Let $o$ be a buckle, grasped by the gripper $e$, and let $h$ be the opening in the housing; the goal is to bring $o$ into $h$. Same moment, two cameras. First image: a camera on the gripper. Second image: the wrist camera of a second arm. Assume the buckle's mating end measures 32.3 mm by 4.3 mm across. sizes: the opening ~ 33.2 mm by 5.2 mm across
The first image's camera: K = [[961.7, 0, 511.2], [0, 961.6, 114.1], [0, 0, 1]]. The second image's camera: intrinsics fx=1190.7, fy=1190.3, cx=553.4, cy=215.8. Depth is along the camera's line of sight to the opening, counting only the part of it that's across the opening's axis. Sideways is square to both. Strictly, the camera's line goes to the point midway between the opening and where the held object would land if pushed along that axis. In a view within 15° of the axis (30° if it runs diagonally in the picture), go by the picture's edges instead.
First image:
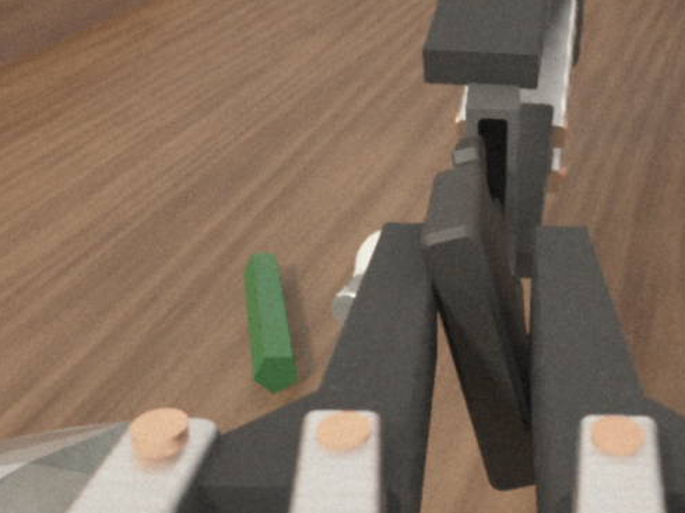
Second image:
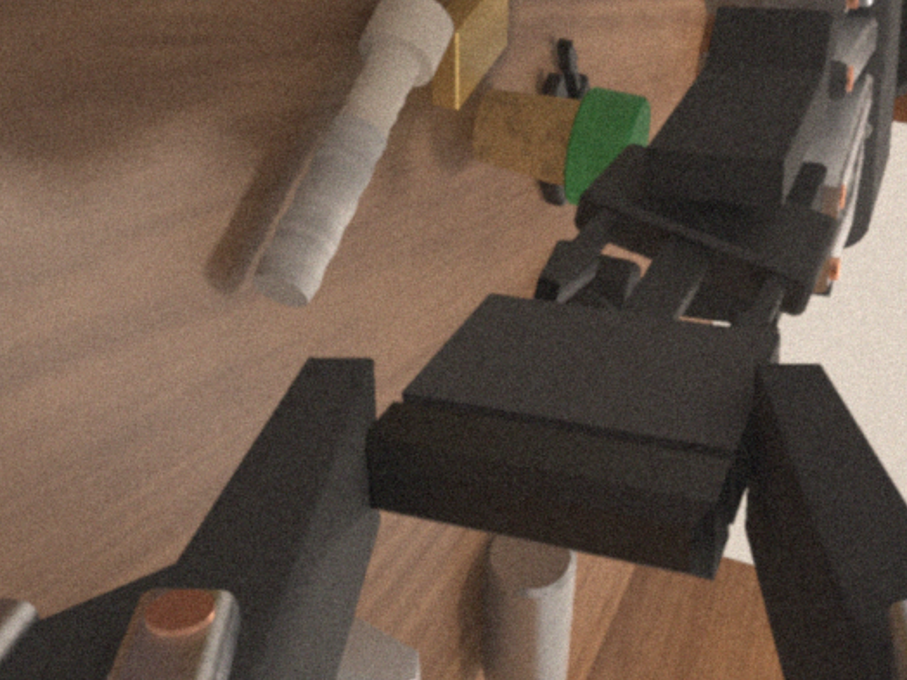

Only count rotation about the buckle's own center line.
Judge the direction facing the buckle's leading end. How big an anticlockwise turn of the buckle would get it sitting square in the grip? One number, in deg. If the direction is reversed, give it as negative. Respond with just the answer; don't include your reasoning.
16
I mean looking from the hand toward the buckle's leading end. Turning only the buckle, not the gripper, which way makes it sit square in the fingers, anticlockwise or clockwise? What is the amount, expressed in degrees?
clockwise, 16 deg
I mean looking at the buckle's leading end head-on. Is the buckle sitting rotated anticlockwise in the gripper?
no
